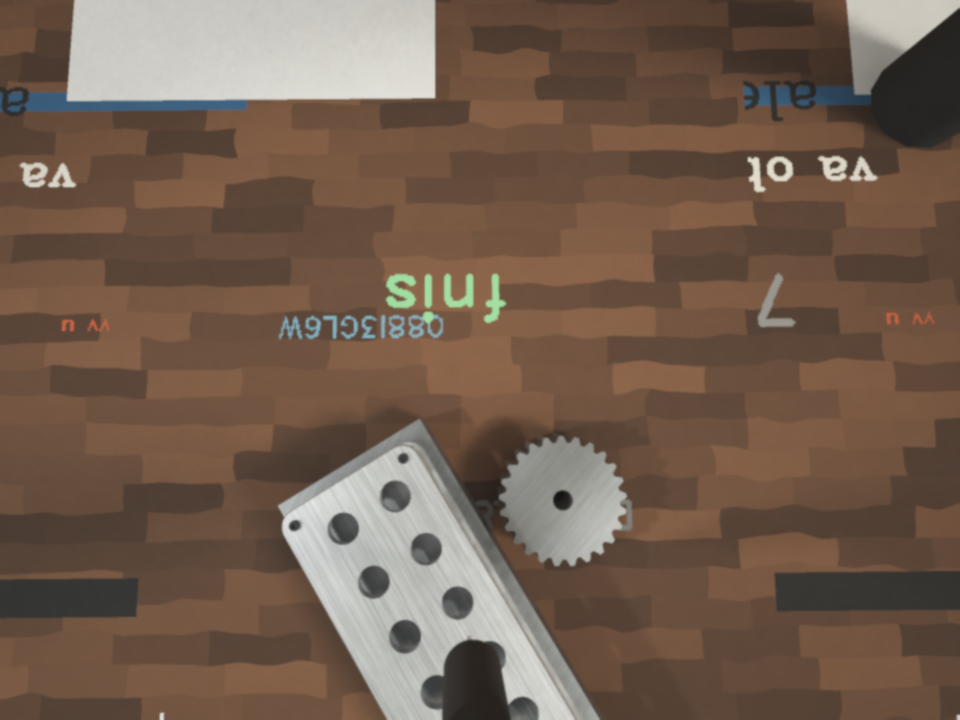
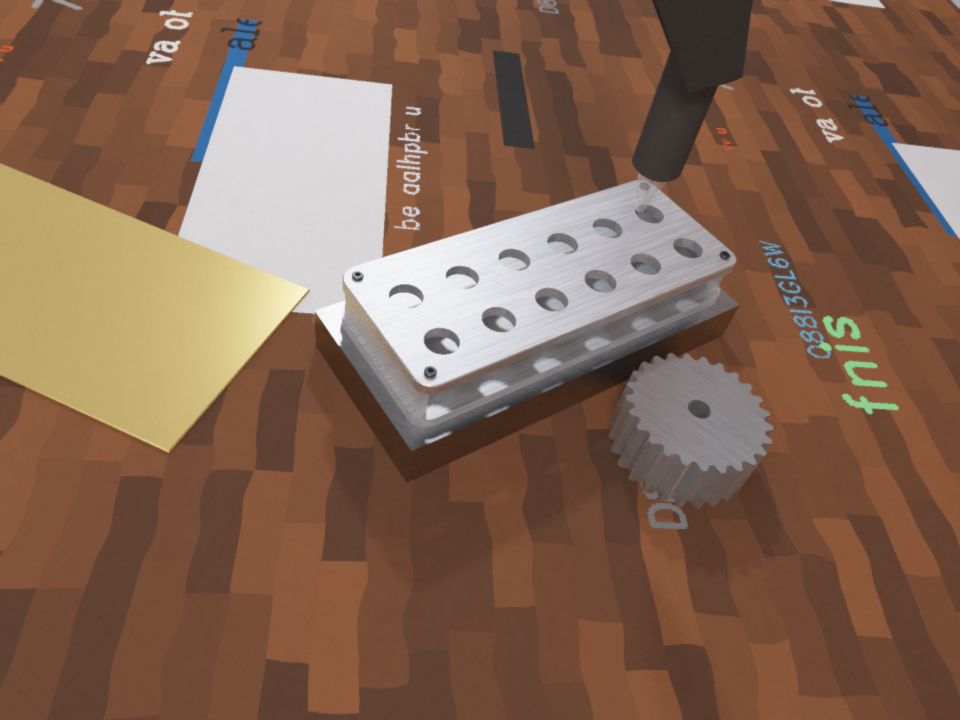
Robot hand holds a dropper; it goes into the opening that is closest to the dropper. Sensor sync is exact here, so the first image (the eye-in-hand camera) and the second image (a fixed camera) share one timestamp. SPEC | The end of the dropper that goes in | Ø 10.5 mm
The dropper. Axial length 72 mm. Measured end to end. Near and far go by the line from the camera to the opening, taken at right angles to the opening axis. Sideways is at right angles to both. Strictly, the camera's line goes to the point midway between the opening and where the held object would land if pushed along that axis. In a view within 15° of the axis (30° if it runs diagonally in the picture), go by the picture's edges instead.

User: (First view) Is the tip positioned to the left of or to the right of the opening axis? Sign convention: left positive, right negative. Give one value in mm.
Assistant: -5

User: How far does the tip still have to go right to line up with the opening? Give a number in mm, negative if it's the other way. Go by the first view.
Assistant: -5

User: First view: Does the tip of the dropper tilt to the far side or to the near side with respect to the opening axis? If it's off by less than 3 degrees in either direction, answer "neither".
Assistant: neither

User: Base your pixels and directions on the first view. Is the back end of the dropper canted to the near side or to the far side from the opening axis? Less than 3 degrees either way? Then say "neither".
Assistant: neither

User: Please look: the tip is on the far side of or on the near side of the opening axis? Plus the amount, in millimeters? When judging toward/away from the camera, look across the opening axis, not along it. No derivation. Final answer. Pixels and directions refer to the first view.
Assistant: 2 mm to the near side

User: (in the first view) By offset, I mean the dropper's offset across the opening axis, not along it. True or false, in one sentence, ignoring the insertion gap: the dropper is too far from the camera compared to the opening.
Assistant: False, it is not too far from the camera.
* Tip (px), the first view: (469, 639)
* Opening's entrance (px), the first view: (457, 602)
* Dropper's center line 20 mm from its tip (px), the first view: (472, 672)
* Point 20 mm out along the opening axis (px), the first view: (454, 624)
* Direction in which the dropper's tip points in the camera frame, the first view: [-0.05, 0.09, 0.99]
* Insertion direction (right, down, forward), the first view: [0.00, 0.10, 0.99]
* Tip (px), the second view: (639, 210)
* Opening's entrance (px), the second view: (600, 281)
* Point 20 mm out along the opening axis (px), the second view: (616, 238)
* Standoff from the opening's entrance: 36 mm
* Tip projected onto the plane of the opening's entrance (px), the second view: (608, 291)
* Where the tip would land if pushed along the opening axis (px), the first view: (472, 597)
